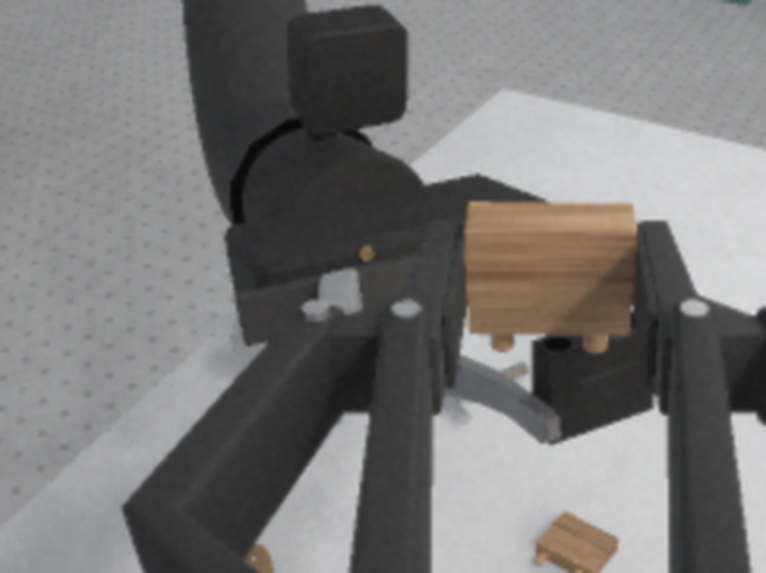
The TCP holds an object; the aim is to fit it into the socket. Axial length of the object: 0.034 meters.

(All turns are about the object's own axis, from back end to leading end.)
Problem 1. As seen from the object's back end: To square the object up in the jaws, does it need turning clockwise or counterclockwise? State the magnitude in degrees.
0°
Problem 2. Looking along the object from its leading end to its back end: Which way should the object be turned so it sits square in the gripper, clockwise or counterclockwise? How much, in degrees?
0°
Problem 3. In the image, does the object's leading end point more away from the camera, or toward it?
Away
